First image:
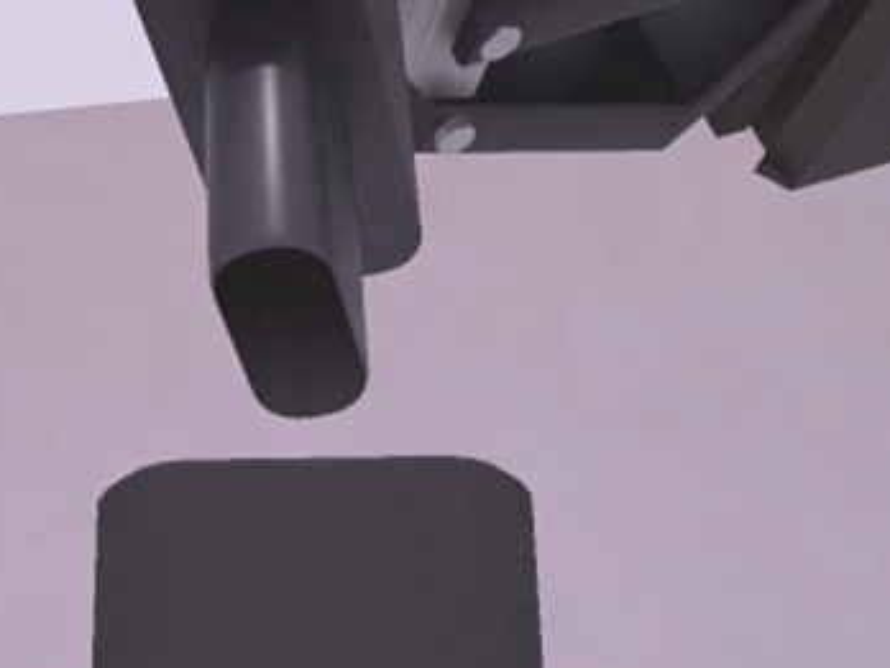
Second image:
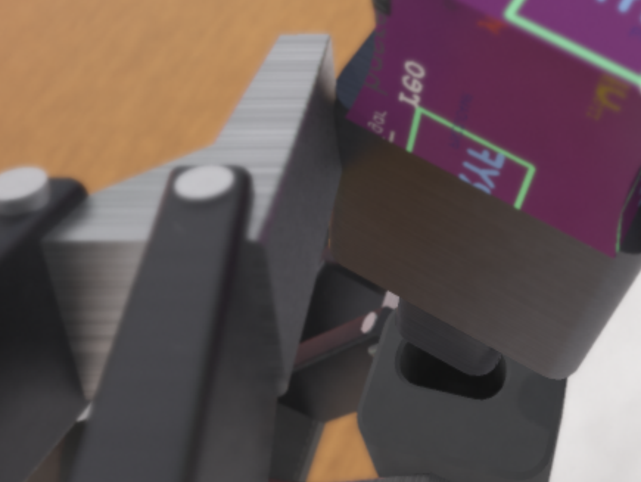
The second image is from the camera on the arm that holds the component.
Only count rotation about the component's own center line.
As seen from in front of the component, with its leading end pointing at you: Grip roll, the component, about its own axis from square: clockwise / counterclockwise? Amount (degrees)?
27.0° counterclockwise

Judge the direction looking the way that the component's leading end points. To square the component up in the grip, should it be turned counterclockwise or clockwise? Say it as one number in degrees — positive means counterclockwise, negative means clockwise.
+27.0

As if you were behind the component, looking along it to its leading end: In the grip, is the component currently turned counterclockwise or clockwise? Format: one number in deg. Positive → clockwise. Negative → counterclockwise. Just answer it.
+27.0

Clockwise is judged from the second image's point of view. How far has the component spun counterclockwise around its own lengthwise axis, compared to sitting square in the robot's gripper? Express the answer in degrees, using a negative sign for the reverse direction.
-27.0
